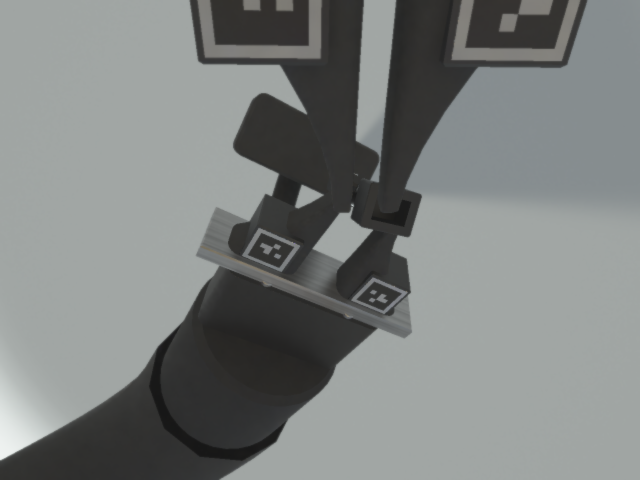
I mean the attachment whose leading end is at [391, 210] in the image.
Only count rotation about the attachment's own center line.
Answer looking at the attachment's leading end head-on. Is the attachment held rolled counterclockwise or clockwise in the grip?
counterclockwise

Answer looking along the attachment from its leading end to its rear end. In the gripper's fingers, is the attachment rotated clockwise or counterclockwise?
counterclockwise

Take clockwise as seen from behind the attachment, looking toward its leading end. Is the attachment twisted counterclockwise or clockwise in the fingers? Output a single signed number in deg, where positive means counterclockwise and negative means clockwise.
-12
